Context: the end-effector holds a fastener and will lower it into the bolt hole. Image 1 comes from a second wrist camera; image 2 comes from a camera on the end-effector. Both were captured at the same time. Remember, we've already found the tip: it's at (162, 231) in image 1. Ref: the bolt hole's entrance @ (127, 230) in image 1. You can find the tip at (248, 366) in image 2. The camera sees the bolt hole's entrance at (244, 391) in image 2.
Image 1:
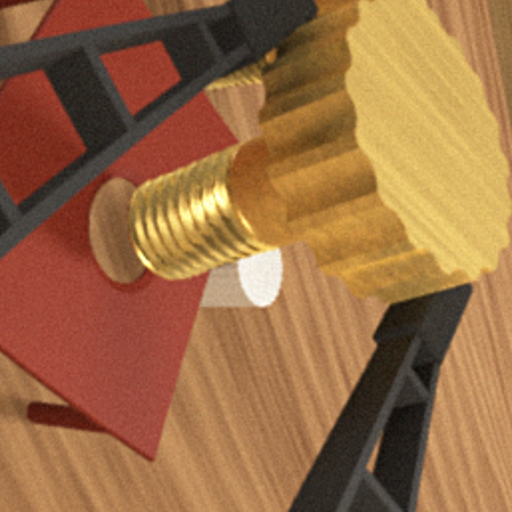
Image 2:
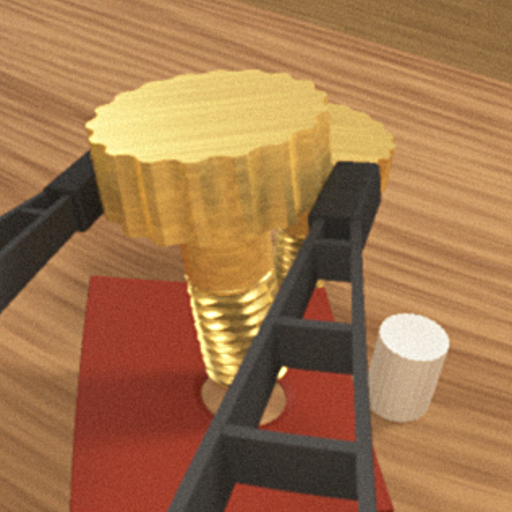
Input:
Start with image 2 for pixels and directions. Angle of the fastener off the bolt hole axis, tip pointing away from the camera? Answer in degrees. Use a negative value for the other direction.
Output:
-3
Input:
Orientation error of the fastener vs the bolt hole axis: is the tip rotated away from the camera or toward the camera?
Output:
Toward
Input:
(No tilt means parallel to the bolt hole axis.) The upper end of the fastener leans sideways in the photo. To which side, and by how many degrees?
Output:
Left, 14°
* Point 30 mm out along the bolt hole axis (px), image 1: (249, 225)
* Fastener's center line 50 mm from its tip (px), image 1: (364, 157)
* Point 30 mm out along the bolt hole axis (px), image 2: (255, 298)
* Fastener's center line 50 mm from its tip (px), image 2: (215, 176)
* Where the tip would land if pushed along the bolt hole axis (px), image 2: (245, 392)
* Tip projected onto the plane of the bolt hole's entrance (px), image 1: (127, 232)
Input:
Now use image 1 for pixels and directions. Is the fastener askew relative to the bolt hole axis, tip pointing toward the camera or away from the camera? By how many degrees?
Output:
Away, 7°
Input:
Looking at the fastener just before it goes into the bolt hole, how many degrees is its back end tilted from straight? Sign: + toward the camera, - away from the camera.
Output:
+7°
